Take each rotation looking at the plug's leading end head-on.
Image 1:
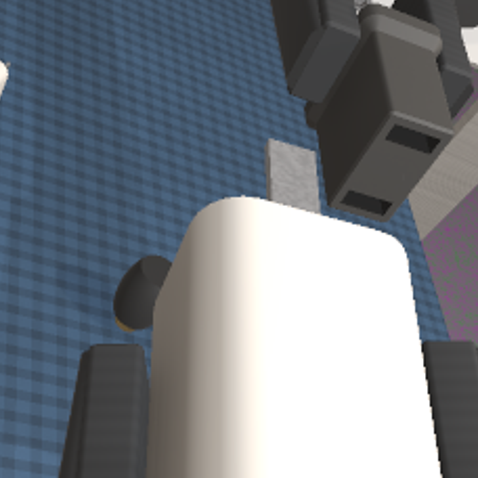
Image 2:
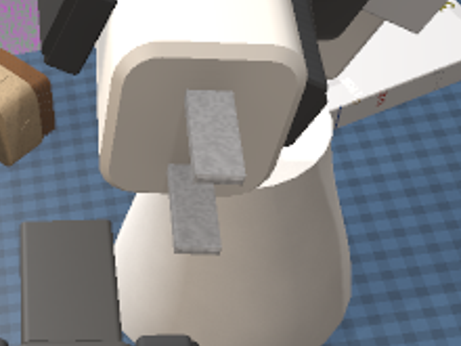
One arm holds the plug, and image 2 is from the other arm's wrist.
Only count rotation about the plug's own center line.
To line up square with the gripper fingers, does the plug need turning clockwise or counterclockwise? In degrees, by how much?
Clockwise, 20°
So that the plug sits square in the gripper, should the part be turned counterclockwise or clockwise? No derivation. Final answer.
Clockwise
